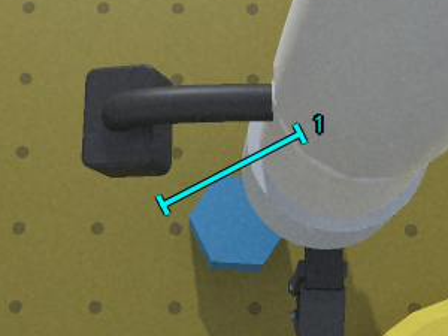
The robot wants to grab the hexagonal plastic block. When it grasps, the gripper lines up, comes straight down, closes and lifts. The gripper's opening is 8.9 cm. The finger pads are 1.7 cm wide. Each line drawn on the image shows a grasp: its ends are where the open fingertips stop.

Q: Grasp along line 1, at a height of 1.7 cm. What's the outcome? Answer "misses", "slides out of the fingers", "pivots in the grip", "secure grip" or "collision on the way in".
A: slides out of the fingers
